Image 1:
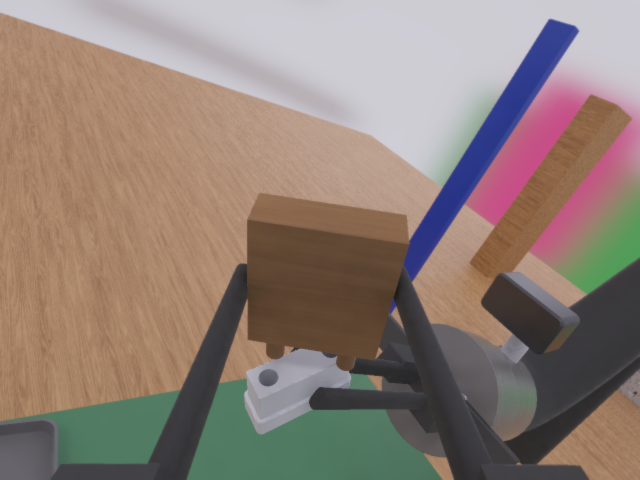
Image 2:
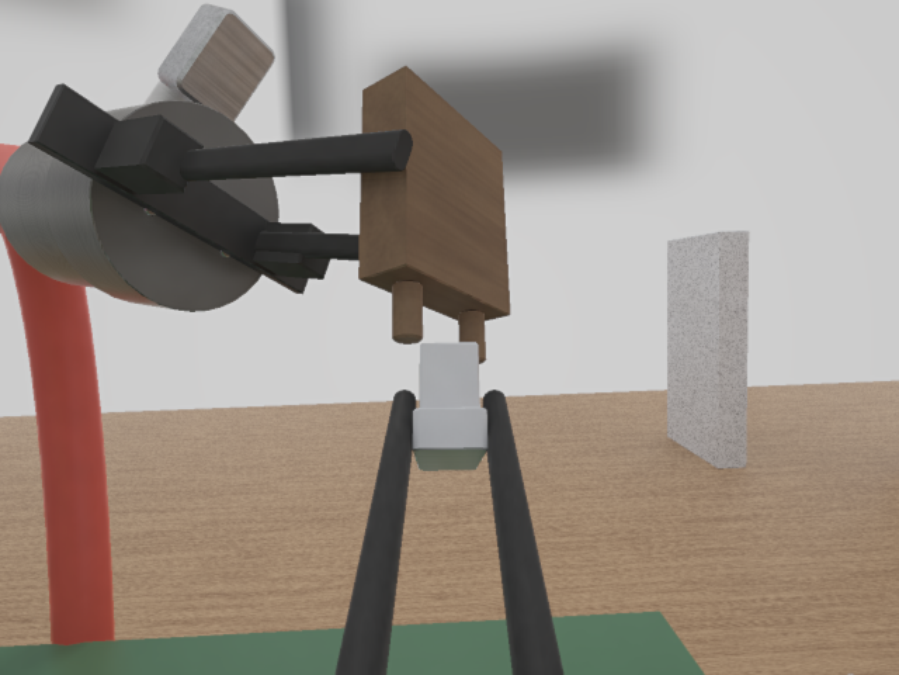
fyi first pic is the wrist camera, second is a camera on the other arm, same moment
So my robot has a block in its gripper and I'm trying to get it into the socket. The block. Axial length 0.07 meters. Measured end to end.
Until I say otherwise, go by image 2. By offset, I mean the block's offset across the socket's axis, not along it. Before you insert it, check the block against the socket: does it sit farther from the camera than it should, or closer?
Closer

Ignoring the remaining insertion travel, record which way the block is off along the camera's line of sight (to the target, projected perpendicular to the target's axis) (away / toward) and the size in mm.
Toward, 3.5 mm

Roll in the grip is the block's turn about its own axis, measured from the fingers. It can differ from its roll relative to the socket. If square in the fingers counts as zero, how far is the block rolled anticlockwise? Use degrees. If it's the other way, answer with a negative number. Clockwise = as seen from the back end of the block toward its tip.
-6

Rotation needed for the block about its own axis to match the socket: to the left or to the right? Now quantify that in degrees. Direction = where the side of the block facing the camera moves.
right, 37°

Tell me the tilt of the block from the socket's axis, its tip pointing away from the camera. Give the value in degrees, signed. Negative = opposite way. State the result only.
2

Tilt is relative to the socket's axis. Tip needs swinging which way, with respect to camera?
Toward the camera.
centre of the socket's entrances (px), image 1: (300,363)
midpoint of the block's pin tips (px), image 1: (309,358)
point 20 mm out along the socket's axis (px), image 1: (302,331)
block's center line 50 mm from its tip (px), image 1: (323,265)
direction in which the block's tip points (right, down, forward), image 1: [-0.10, 0.79, 0.61]
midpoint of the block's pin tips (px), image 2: (442,352)
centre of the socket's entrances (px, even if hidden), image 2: (447,366)
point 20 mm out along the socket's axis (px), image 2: (446,296)
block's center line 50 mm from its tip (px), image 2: (439,182)
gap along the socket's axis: 2.9 mm
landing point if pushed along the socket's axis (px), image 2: (442,363)
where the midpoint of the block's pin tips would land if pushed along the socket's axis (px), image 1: (309,362)

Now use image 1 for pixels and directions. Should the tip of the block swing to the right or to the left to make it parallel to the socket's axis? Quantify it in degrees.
right, 2°

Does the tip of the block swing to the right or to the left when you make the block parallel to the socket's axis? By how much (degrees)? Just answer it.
right, 2°
